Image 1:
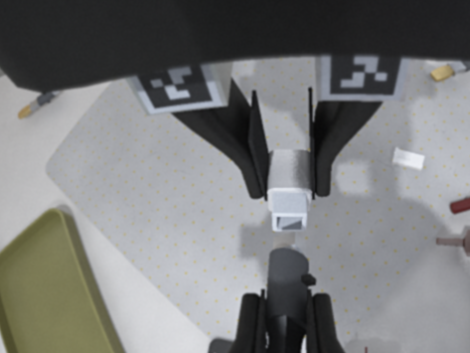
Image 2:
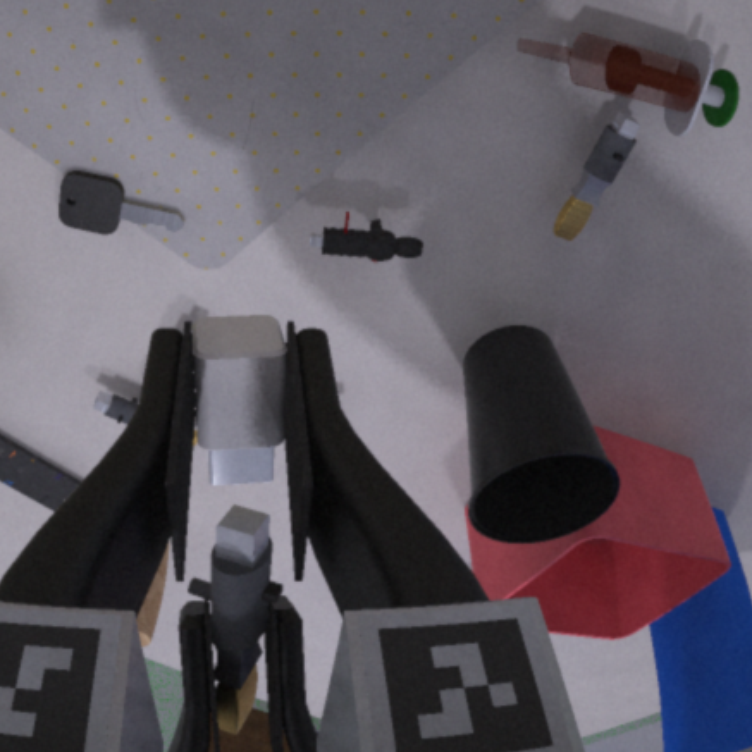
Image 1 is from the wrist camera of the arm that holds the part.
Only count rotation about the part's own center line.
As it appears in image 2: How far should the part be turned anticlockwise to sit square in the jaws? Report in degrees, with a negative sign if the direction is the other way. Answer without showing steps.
+29.1

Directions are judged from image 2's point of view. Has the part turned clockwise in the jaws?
Yes
